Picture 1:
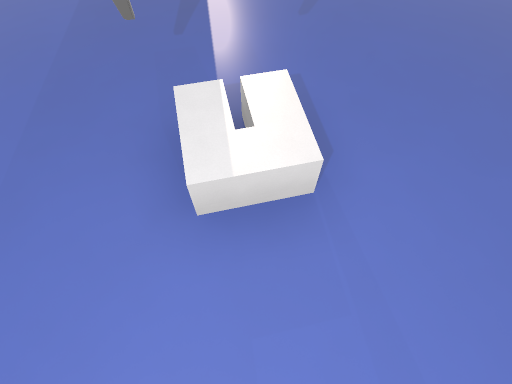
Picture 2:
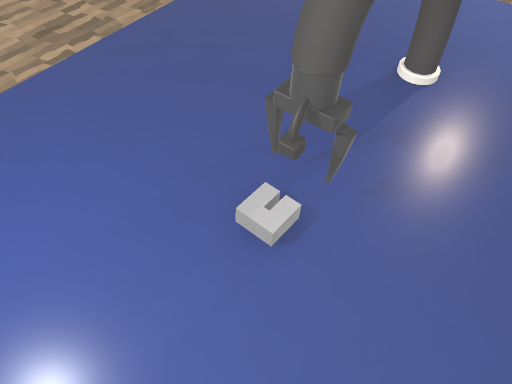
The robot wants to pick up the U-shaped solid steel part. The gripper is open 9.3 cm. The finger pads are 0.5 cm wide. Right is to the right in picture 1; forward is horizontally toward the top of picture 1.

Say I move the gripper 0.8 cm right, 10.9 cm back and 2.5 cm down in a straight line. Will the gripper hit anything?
Yes
